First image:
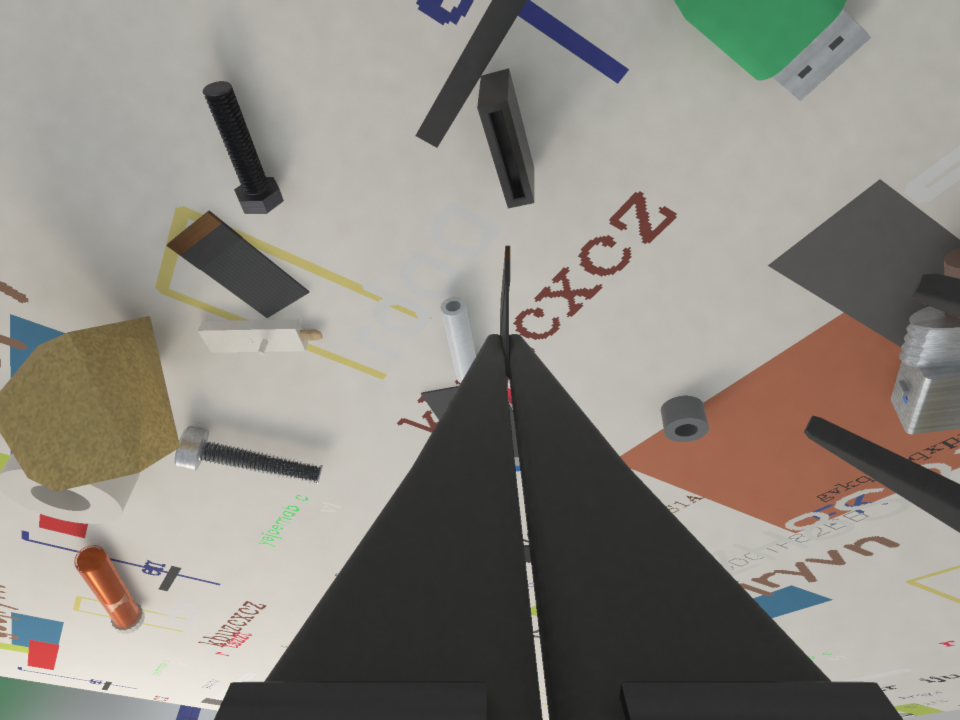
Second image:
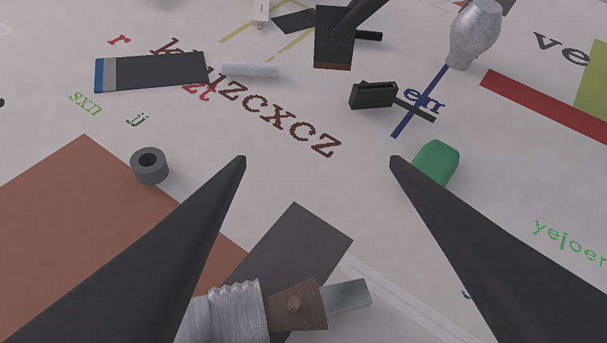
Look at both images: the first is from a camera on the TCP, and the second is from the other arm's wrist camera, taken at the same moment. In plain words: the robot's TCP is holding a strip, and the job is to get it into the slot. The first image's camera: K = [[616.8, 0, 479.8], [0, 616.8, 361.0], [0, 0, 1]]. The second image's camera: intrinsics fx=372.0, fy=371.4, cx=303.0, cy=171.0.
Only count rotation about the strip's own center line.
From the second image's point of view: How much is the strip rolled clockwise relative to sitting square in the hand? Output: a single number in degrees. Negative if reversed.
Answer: 2
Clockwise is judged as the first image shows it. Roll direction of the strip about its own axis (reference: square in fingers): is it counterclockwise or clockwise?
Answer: Clockwise
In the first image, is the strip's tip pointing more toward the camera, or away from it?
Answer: Away
